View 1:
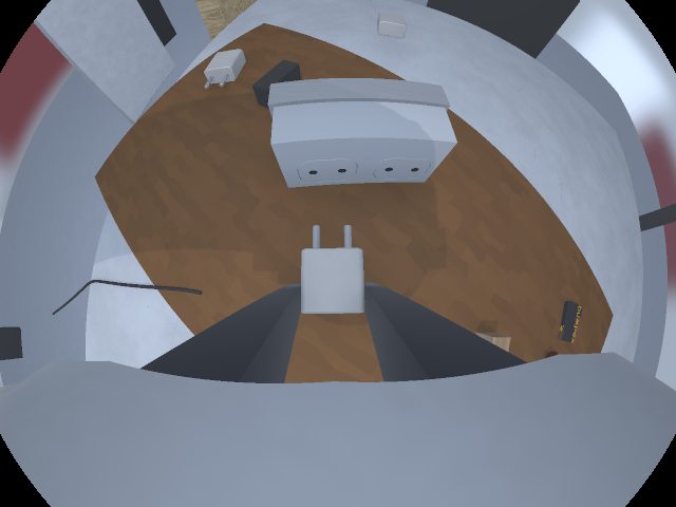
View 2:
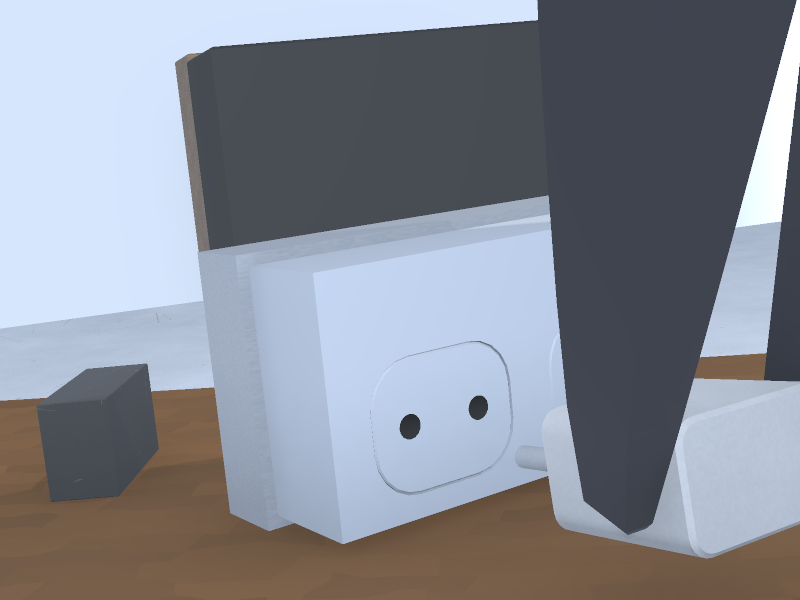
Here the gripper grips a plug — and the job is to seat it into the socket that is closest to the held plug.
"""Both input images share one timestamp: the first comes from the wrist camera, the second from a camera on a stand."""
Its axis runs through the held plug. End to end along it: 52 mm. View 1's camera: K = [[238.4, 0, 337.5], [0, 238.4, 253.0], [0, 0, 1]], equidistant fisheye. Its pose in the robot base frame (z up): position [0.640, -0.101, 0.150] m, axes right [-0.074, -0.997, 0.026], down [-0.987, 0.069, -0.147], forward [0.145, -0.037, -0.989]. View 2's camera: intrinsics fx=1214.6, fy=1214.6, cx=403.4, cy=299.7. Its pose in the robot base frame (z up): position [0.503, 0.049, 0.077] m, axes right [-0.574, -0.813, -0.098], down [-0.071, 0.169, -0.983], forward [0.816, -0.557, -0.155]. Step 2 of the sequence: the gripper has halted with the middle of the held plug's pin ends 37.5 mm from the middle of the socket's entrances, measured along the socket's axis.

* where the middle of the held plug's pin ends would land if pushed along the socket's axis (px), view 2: [446, 416]
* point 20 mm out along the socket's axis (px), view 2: [502, 431]
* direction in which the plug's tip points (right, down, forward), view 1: [-0.02, -0.97, 0.26]
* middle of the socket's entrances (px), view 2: [444, 416]
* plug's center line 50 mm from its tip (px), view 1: [332, 309]
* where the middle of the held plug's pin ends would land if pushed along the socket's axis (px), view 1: [328, 171]
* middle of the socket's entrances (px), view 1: [327, 171]
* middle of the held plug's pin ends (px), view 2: [560, 445]
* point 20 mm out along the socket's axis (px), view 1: [329, 199]
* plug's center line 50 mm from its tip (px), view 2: [753, 466]
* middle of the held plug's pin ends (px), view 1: [331, 225]
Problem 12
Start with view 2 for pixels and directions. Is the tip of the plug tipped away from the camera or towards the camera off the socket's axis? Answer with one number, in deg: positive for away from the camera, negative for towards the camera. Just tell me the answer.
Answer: +6
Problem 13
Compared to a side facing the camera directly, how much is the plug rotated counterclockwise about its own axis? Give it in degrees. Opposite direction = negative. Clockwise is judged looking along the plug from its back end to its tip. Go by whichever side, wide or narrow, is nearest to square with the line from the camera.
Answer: +18
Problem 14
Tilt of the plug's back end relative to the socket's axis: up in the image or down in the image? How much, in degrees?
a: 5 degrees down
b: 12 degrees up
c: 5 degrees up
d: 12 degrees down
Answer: c
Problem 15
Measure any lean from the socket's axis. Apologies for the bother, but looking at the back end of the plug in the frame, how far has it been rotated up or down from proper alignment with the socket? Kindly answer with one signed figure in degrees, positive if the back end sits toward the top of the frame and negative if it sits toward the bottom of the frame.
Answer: +5°
